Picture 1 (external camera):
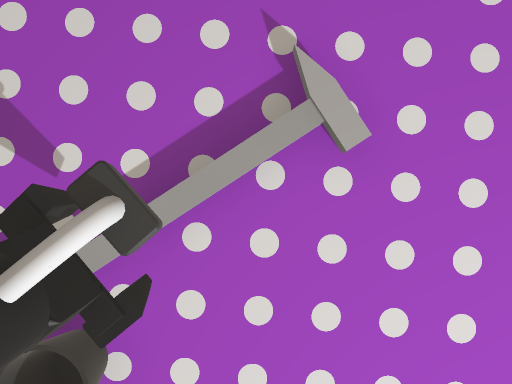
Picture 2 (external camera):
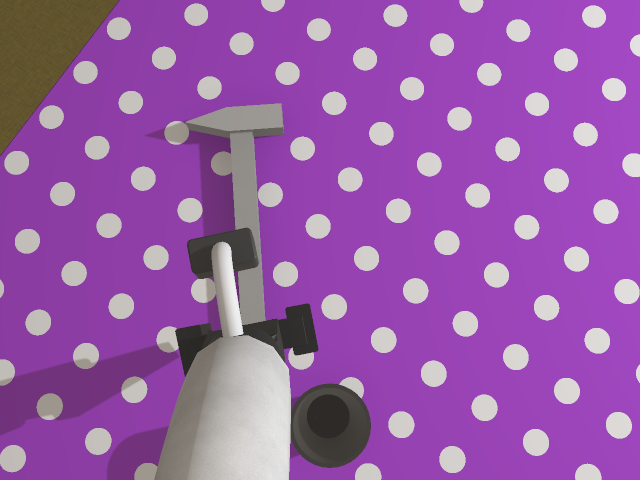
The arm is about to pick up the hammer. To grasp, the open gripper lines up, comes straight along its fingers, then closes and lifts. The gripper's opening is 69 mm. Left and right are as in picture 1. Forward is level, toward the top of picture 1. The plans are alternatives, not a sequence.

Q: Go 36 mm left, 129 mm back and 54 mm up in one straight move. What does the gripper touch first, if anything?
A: Nothing

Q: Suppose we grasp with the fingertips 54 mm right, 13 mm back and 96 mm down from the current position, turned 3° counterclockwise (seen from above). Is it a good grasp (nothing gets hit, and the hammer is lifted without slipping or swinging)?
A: No

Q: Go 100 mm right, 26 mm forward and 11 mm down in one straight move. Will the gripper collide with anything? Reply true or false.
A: false
